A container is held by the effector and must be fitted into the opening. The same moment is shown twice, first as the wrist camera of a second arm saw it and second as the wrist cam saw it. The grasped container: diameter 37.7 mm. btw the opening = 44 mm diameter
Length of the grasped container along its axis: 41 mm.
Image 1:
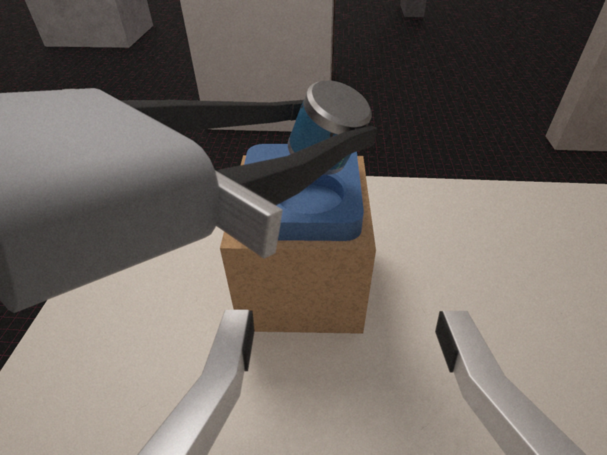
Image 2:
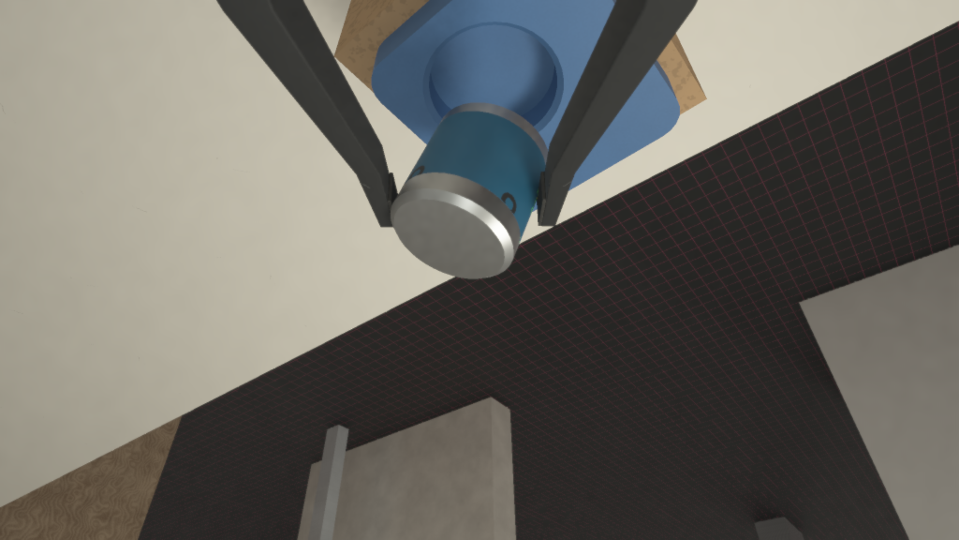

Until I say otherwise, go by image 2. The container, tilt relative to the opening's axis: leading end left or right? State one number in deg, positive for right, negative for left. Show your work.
Leading end at (494, 147)
30 mm back along its center line: (461, 214)
If it were straight, that would be at (497, 211)
The difference has a component of 35.9 px left
At about 3.44 px/mm, that's 35.9 / 3.44 = 10.4 mm
Its tail end leans asin(10.4 / 30) = 20° that way, so its leading end points right
Answer: 20
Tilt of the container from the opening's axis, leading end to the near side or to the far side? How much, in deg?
5 degrees to the near side
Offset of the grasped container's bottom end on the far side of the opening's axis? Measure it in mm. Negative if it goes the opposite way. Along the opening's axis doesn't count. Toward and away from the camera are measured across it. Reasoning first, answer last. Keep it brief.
Image 2: leading end at (494, 147), opening at (493, 90)
Image 1: leading end at (316, 154), opening at (310, 189)
Let g be the gap along the axis, d the offset away from image 2's camera, and s the offset to the right in image 2
s ≈ -0.3 mm
In image 2 it looks 17.5 mm out along the axis: 0.53 g + 0.85 d = 17.5
In image 1 it looks 21.5 mm out along the axis: 0.79 g + 0.48 d + 0.38 s = 21.5
Solving: g = 23.9 mm, d = 5.7 mm
Answer: 5.7
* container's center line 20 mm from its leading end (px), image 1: (327, 129)
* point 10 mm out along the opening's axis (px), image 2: (493, 107)
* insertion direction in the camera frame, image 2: [-0.01, -0.75, 0.66]
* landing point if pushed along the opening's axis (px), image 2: (492, 105)
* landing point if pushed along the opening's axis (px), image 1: (315, 185)
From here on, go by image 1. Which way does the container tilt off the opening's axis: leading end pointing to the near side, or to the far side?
far side
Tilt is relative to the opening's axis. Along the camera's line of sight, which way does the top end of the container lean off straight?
Toward the camera
